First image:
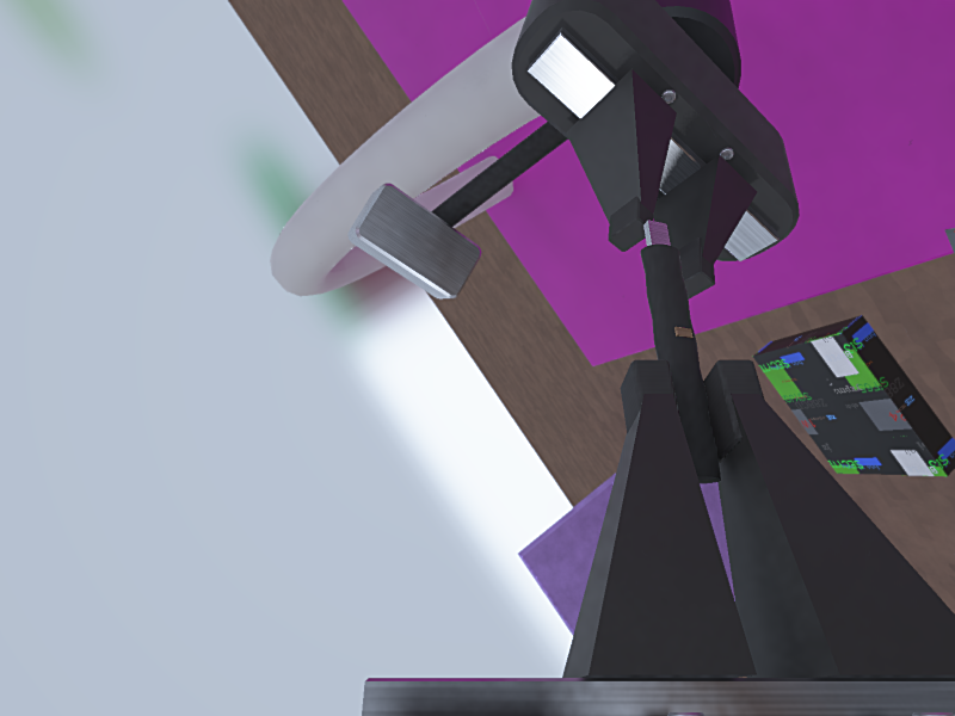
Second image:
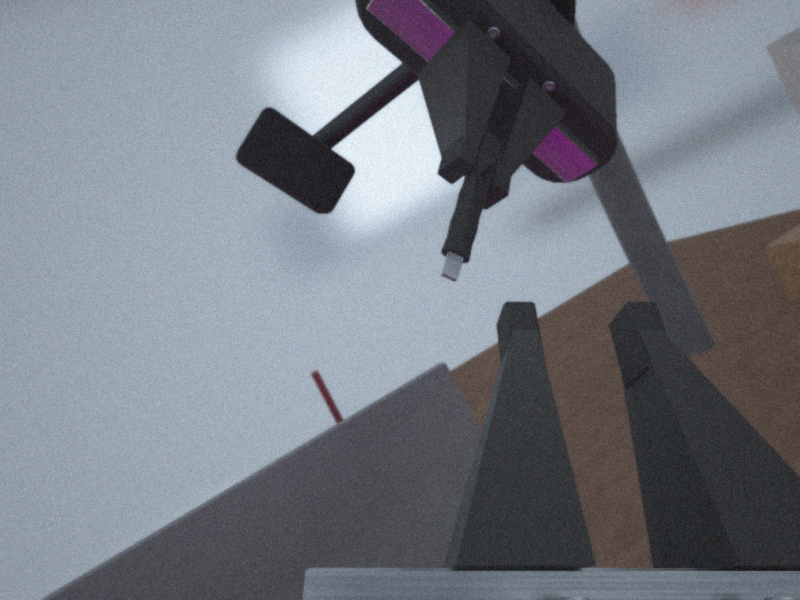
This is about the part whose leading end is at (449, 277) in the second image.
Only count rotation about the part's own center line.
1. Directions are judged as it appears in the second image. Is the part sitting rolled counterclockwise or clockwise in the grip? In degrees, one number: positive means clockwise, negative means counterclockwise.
-17
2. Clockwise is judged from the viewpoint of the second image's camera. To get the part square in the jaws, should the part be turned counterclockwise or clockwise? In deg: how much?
clockwise, 17°
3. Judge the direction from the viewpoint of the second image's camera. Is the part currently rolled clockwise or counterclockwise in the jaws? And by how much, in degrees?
counterclockwise, 17°
